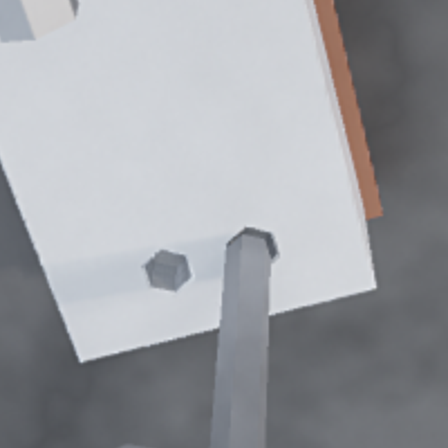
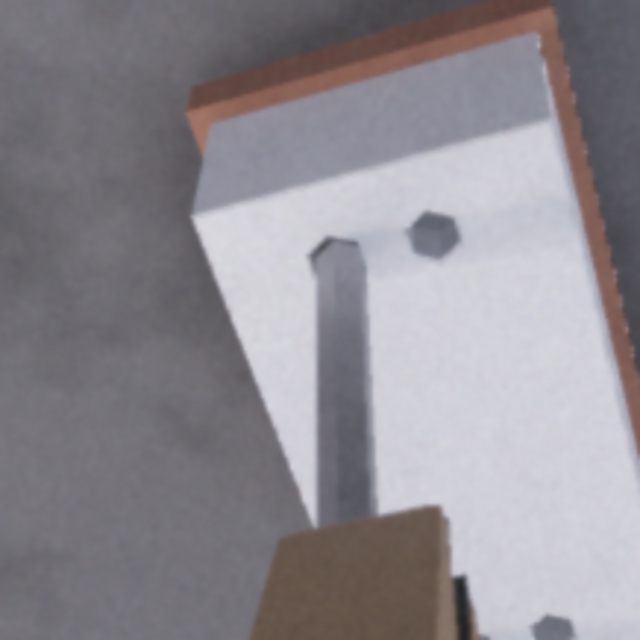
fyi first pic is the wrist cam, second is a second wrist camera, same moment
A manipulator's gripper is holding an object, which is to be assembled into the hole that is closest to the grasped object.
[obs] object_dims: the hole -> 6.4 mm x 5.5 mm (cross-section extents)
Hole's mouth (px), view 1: (253, 250)
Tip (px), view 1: (248, 252)
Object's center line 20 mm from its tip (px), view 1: (243, 338)
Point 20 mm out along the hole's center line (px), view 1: (255, 333)
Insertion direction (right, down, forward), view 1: [0.05, -0.62, 0.78]
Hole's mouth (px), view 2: (336, 262)
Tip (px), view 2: (341, 262)
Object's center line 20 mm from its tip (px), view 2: (343, 355)
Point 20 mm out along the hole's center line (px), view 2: (330, 359)
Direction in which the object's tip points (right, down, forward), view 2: [0.01, -0.60, 0.80]
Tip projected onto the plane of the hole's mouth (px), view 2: (341, 260)
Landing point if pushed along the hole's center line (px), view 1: (248, 251)
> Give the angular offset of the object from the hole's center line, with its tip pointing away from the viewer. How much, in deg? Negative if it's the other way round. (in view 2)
1
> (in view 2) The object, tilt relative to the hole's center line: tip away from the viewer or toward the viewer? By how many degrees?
1° away
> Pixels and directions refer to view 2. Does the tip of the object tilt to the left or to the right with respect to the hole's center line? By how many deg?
2° left
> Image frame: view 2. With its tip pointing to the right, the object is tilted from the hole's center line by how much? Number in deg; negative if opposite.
-2
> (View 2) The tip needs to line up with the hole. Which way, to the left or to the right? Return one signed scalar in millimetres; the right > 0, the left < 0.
-1
